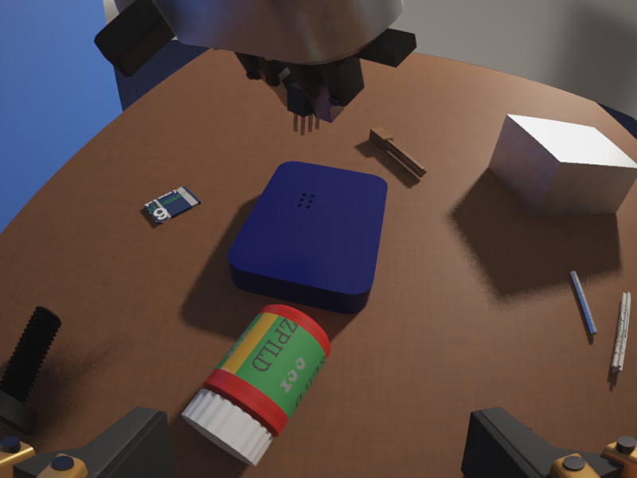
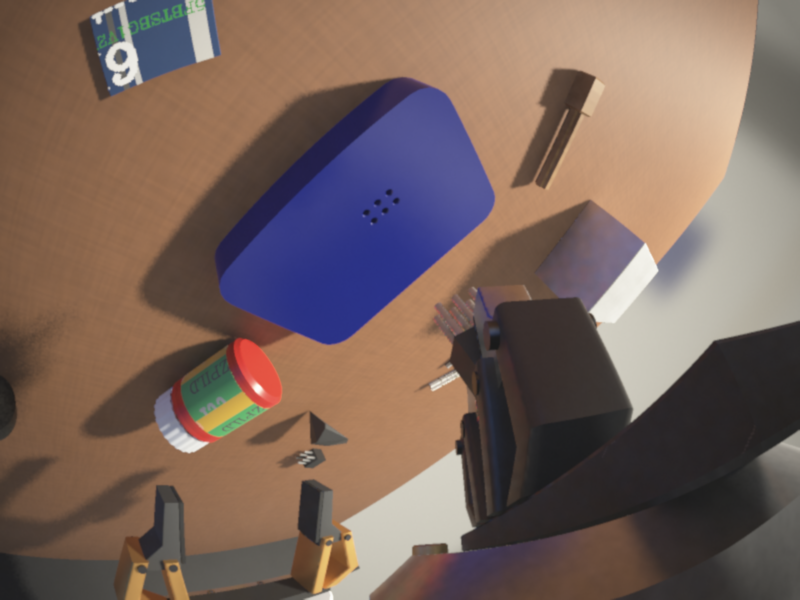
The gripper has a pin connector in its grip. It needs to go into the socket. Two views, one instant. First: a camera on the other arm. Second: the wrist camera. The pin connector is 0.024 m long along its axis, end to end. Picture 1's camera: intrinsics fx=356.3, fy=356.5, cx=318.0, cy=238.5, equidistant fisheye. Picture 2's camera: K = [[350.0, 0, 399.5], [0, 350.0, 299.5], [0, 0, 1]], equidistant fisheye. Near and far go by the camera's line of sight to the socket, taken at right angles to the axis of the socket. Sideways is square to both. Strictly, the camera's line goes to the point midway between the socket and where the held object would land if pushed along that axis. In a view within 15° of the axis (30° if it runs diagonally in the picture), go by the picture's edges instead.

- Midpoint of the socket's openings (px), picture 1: [305, 200]
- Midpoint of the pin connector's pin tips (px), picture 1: [306, 129]
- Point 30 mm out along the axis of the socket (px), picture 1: [307, 155]
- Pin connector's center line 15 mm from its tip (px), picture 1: [307, 101]
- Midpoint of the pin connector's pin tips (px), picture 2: [453, 303]
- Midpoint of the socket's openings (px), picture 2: [381, 207]
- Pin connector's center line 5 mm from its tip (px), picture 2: [464, 317]
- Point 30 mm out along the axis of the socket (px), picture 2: [428, 260]
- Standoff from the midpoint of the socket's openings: 46.4 mm
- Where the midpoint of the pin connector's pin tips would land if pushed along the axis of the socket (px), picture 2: [375, 210]
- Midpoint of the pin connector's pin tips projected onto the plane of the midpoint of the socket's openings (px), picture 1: [303, 202]
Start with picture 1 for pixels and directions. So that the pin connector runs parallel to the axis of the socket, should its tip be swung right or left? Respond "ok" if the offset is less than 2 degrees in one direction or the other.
ok
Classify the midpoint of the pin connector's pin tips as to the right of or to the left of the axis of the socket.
Left
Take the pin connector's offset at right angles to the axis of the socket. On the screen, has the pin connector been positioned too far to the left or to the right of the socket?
It has been positioned too far to the left.
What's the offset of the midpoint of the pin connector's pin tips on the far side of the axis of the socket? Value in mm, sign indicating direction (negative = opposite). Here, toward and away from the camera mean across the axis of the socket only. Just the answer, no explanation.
-2.1
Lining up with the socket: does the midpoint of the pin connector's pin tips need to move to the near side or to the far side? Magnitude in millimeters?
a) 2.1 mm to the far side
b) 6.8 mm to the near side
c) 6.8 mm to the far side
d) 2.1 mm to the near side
a
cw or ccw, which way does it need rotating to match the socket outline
ccw
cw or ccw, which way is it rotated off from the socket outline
cw
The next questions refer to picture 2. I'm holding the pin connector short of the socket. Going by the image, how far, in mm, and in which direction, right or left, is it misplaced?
2.4 mm, left
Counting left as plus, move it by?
-2.4 mm
